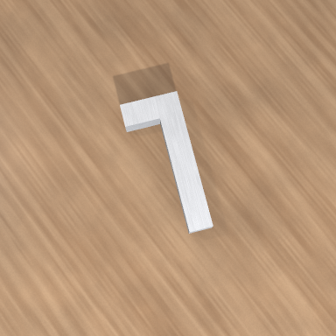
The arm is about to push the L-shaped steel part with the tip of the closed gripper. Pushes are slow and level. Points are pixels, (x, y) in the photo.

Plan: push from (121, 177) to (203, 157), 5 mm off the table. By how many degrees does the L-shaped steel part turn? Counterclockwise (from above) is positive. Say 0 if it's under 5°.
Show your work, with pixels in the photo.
In the photo, it goes mostly right.
The center of mass is at (174, 152).
The push's line passes below the center of mass.
Pushing right, below the center of mass, turns it counterclockwise.
Answer: 33
